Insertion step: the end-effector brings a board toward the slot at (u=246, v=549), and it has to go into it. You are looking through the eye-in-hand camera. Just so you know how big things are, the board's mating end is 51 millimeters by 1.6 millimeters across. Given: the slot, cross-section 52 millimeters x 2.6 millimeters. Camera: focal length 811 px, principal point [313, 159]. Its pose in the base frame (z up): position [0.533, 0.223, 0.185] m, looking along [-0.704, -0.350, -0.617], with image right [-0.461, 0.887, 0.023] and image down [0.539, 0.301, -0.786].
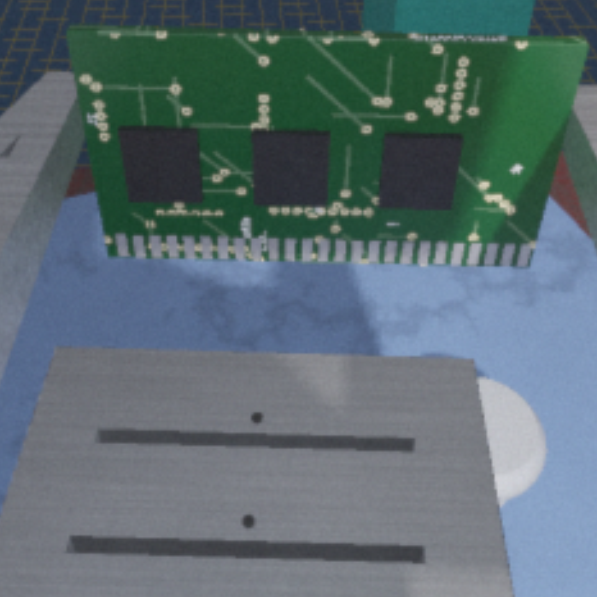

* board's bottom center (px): [319, 258]
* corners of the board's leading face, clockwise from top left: [115, 249], [522, 259], [524, 268], [113, 258]
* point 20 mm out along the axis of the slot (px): [242, 474]
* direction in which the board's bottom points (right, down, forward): [-0.02, 0.79, 0.62]
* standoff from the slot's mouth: 47.1 mm
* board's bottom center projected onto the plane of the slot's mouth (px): [310, 470]
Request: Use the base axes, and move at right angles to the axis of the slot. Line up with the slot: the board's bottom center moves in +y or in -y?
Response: -y
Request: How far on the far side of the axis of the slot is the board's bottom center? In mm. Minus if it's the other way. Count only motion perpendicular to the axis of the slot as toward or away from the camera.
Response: 12.2
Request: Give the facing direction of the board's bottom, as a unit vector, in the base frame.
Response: [0.00, 0.00, -1.00]
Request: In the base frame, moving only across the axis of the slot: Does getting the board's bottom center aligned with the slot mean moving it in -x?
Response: no
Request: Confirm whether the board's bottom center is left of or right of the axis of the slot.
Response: right
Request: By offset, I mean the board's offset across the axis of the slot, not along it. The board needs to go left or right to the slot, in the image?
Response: Left
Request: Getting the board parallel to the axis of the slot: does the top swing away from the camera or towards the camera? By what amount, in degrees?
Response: 0 degrees
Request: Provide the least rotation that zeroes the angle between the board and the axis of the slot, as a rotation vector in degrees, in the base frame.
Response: [0, 0, 0]
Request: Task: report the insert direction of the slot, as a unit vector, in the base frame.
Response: [0.00, 0.00, -1.00]
